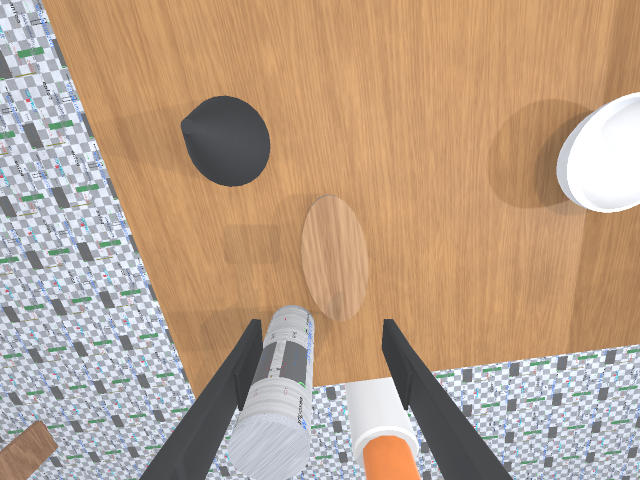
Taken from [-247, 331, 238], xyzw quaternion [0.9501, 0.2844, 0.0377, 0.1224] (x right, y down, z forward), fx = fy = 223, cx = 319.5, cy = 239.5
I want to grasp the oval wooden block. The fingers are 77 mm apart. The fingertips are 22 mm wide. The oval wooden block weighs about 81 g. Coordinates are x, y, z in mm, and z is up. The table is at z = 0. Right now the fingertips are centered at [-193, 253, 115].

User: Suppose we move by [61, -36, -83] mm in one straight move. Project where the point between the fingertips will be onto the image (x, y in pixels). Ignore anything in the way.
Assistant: [350, 333]

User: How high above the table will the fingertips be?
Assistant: 32 mm

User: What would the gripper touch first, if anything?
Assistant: The can
